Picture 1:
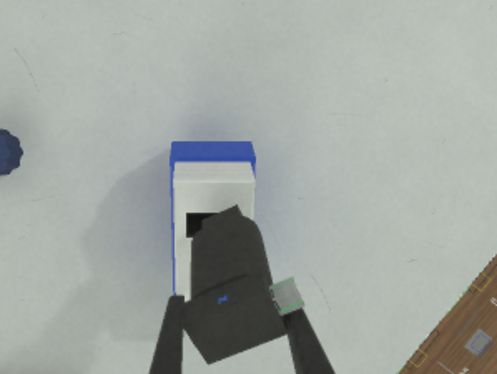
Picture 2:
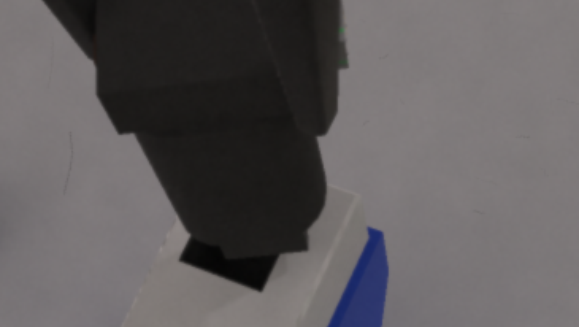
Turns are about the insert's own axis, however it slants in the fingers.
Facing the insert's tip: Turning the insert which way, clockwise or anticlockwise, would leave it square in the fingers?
anticlockwise
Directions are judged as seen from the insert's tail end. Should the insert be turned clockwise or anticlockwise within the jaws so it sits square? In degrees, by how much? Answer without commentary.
27° clockwise
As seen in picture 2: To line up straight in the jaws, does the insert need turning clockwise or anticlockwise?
clockwise
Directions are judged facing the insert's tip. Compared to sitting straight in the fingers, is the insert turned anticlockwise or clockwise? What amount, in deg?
27° clockwise
